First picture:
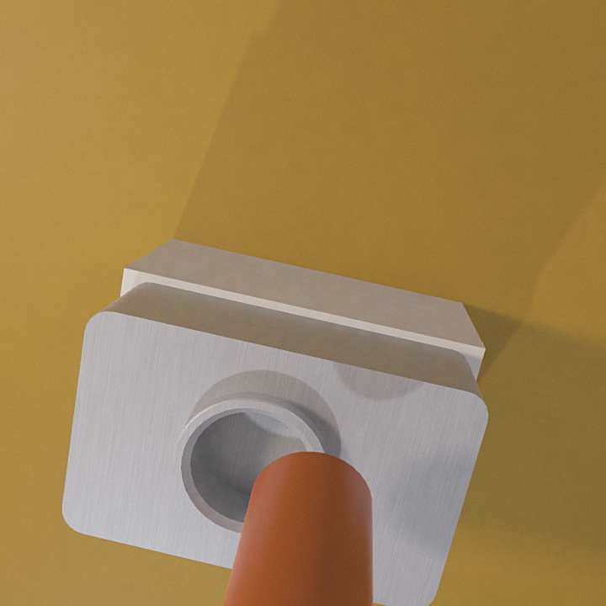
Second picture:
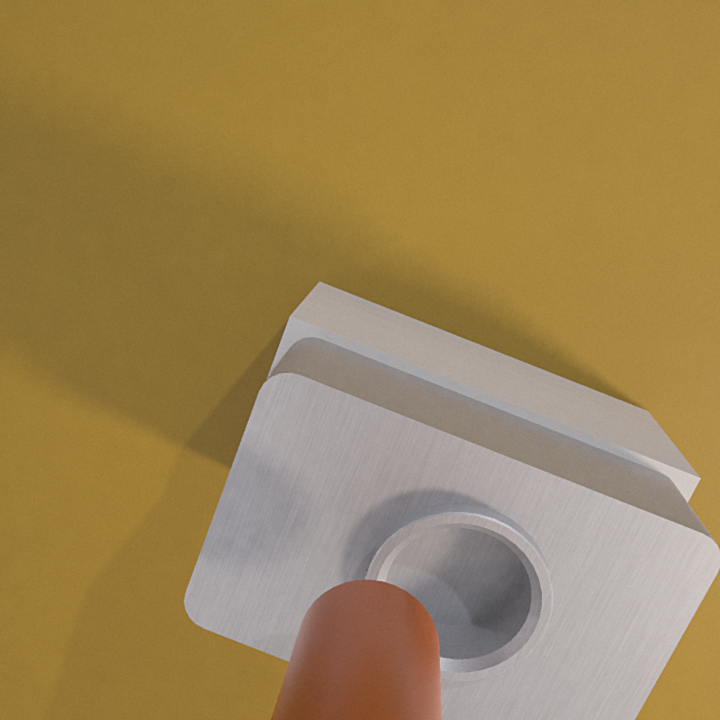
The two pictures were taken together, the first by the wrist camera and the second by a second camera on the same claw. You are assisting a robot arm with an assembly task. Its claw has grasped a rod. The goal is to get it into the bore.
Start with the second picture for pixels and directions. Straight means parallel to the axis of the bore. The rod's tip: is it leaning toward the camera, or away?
away

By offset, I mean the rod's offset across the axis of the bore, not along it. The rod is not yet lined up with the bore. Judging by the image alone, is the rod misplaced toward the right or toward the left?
Toward the left

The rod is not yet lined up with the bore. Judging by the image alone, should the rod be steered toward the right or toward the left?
Toward the right

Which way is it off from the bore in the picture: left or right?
Left

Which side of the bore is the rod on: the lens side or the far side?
the far side

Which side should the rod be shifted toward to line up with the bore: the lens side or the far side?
the lens side

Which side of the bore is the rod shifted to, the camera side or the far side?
The far side, 0.9 mm.
